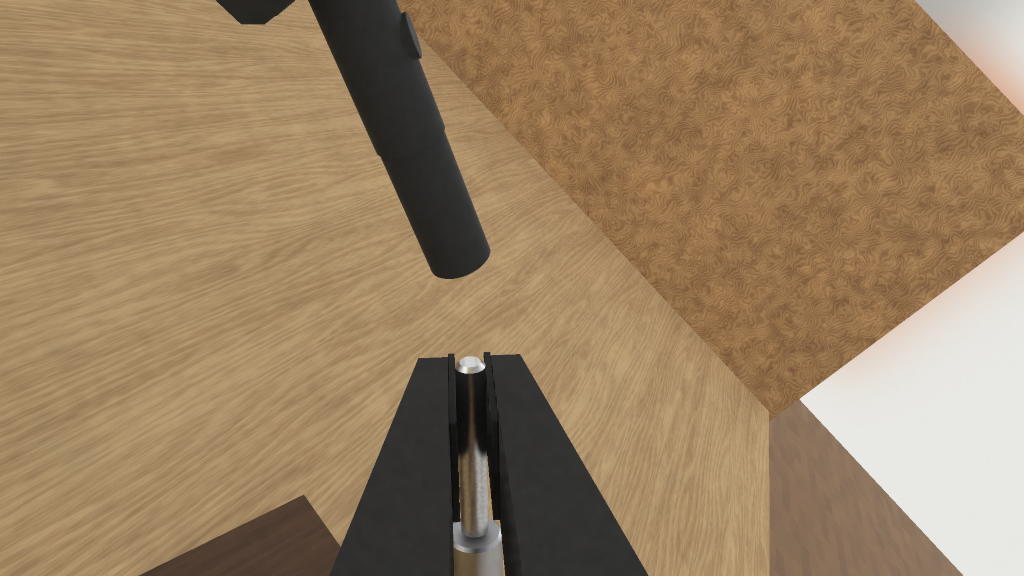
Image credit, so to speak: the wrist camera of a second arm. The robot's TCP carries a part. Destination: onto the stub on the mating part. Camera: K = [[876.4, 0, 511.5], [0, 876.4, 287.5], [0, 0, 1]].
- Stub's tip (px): [470, 361]
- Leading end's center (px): [461, 260]
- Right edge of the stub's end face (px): [480, 361]
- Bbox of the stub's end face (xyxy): [459, 356, 480, 367]
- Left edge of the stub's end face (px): [459, 362]
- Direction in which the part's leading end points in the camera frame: [0.29, 0.76, 0.57]
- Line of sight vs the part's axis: 58 degrees
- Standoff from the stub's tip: 18.4 mm
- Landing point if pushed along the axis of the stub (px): [464, 360]
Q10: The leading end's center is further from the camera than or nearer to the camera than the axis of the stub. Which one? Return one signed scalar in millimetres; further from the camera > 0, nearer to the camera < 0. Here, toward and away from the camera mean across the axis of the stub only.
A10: 0.6
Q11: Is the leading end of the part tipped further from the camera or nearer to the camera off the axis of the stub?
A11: Further
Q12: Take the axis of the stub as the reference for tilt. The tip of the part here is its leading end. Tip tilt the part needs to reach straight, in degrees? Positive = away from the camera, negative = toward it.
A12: -10°
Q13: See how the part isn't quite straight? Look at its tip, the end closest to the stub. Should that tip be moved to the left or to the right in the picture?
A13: Left
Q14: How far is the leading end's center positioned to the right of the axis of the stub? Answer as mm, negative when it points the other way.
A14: -1.0
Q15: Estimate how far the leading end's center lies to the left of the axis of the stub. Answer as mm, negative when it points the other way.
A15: 1.0
